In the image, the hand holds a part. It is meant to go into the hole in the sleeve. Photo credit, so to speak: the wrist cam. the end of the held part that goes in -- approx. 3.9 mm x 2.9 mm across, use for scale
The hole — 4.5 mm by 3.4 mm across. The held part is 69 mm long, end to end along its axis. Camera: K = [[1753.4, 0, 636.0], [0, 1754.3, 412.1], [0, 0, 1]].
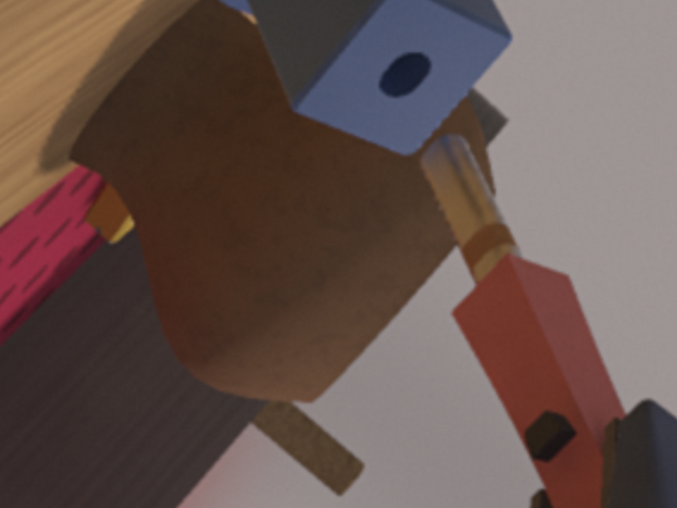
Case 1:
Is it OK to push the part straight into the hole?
Yes. It's lined up and straight, so slide it straight in.
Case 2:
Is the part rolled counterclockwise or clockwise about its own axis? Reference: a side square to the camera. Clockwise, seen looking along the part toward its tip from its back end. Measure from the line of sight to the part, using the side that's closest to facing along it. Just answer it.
counterclockwise
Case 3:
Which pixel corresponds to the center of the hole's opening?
[405, 74]
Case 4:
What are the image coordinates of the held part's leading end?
[442, 153]
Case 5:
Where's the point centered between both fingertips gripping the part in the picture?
[637, 502]
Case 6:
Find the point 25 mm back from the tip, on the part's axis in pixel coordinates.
[569, 416]
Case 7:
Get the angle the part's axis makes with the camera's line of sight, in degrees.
47.9°
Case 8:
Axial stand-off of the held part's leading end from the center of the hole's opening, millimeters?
9 mm
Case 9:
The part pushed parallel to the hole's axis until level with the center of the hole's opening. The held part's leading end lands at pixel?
[405, 74]
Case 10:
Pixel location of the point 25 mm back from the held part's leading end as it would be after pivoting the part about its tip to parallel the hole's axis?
[569, 416]
